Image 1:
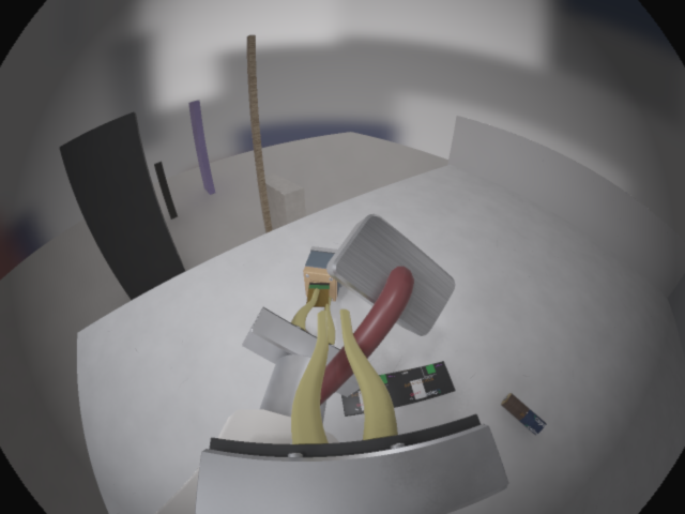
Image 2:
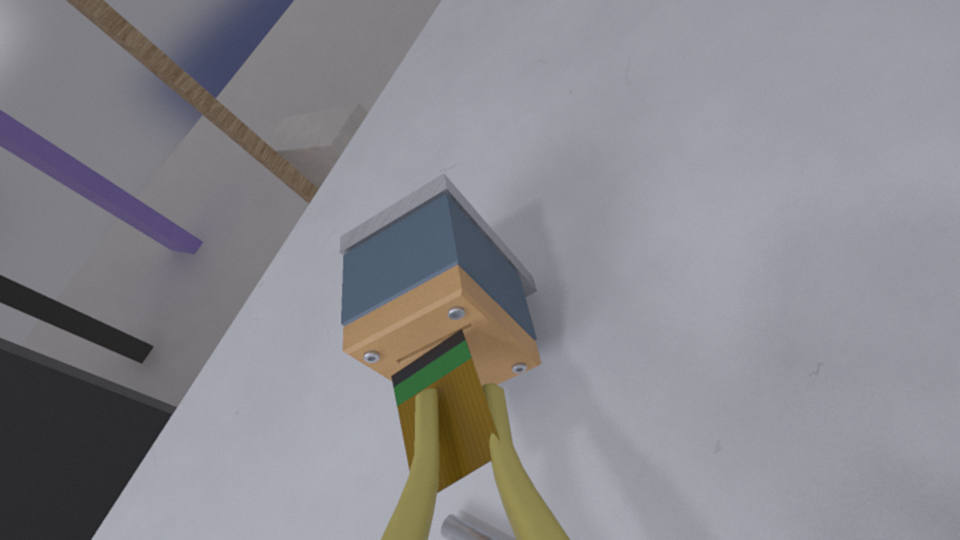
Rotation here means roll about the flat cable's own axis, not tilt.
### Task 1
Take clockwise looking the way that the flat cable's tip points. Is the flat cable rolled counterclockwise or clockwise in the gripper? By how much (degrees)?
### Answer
32° counterclockwise
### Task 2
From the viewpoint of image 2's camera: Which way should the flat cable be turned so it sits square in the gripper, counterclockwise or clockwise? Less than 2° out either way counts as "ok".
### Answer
clockwise
